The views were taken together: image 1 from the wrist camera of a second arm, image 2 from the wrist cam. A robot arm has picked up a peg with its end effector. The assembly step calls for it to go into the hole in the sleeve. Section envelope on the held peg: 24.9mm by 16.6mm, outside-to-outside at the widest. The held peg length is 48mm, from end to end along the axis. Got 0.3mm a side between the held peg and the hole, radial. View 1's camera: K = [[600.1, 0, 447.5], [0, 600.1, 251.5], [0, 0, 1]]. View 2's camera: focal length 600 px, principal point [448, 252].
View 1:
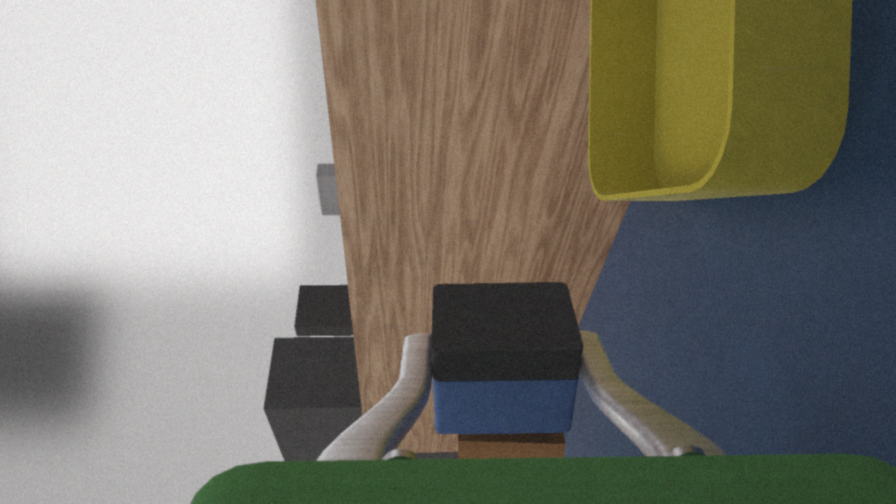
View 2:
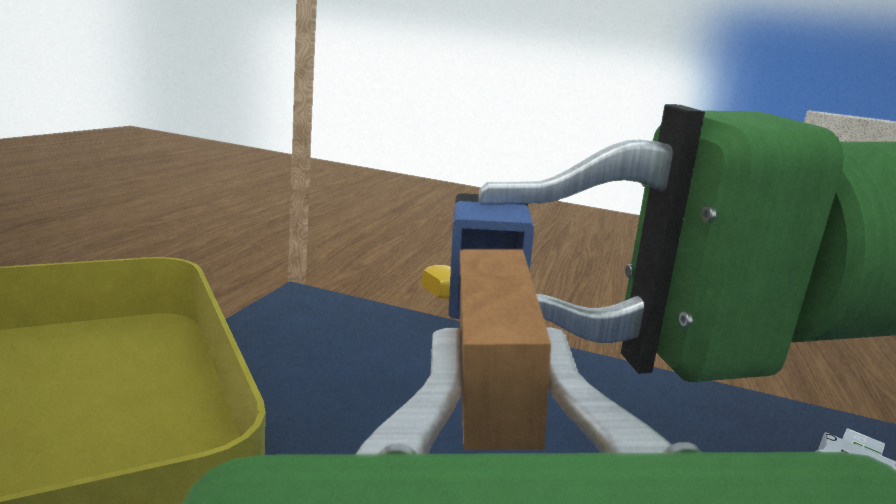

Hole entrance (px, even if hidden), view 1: [499, 395]
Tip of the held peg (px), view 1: [510, 415]
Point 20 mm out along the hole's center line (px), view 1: [497, 448]
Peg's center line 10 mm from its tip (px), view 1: [508, 442]
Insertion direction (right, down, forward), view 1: [-0.02, -0.82, -0.57]
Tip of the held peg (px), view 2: [490, 292]
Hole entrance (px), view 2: [489, 272]
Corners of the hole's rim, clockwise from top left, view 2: [461, 228], [524, 231], [516, 314], [457, 311]
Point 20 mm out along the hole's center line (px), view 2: [491, 304]
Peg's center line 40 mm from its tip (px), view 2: [502, 375]
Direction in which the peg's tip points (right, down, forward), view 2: [0.00, -0.37, 0.93]
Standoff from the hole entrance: 7 mm
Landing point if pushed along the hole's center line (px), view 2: [489, 281]
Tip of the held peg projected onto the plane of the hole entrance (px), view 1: [511, 395]

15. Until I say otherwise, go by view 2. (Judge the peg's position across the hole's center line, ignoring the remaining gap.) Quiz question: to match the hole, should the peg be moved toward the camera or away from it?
Toward it

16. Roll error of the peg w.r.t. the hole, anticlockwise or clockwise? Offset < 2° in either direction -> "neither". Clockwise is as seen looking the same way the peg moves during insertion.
Anticlockwise

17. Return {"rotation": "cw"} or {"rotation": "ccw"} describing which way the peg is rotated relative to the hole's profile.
{"rotation": "ccw"}

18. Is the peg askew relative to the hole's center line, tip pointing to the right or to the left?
Left

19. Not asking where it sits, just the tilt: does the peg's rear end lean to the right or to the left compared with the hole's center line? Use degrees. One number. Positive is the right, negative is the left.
+2
